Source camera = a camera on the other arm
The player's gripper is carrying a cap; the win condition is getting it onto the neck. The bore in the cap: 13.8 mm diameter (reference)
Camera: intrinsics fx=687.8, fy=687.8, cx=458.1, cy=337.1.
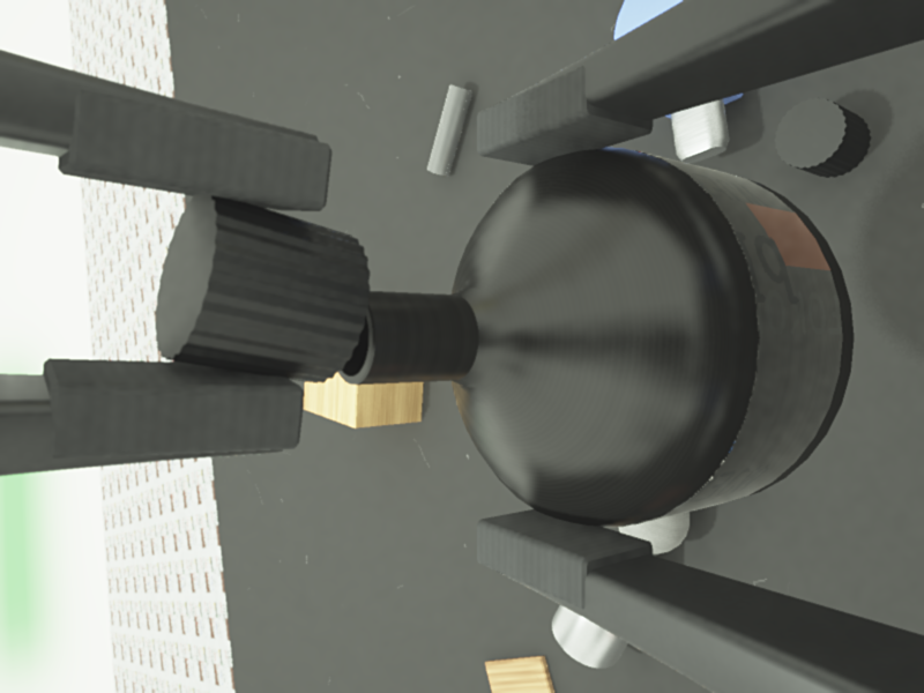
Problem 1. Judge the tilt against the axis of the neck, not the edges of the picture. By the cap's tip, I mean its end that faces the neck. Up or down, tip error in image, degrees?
Down 11°
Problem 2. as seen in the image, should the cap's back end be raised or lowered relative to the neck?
it should be lowered.
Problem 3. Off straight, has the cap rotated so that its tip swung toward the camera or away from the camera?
Away from the camera
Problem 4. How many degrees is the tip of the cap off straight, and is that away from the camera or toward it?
2°, away from the camera
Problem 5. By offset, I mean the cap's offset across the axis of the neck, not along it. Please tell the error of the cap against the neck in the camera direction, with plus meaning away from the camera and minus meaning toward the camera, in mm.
-2.7 mm
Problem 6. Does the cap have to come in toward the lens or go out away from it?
out
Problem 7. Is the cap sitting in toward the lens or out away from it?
in
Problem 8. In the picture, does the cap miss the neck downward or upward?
It misses upward in the picture.
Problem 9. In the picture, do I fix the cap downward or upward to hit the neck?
Fix it downward in the picture.
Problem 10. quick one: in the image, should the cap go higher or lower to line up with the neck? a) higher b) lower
b
